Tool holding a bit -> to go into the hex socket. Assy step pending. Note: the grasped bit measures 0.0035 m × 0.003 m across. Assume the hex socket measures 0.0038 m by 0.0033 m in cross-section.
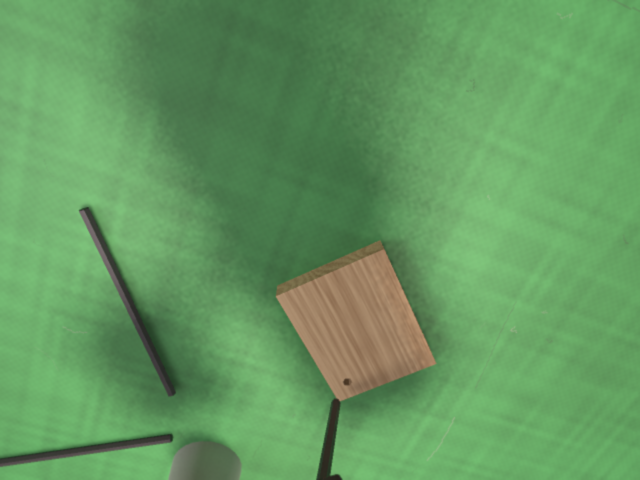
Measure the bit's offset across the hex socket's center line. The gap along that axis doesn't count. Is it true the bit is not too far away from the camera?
No
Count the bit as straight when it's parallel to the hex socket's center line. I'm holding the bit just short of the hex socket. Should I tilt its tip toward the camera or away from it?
Toward the camera.
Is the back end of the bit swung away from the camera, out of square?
No
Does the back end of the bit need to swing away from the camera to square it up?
Yes
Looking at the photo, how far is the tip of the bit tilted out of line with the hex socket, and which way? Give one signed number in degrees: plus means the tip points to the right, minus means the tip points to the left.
6°
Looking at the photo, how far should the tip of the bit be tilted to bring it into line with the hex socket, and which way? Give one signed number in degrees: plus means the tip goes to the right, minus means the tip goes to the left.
-6°
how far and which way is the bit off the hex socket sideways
5.0 mm left
